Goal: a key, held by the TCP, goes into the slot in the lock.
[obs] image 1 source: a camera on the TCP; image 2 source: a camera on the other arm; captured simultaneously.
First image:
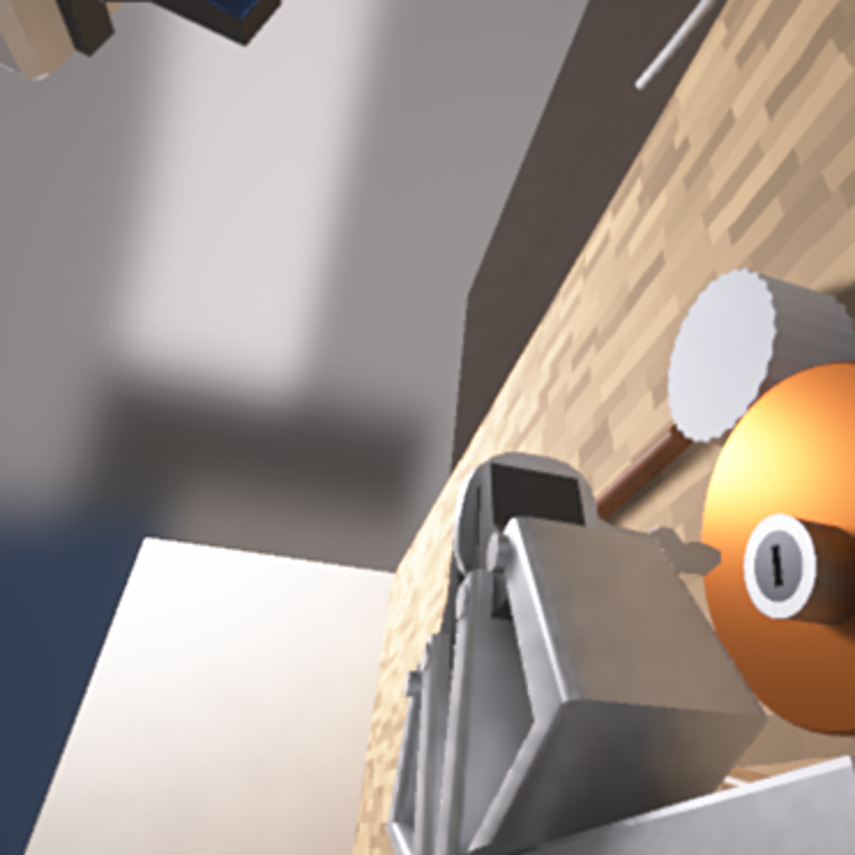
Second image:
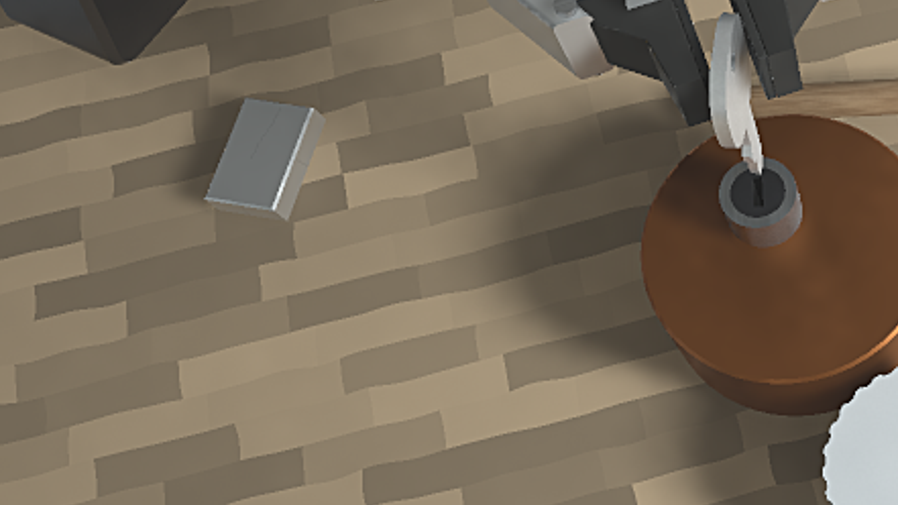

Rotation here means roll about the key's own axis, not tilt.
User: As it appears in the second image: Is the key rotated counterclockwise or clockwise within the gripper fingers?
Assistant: Clockwise

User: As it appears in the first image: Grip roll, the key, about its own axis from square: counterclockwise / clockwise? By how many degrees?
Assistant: 25° clockwise
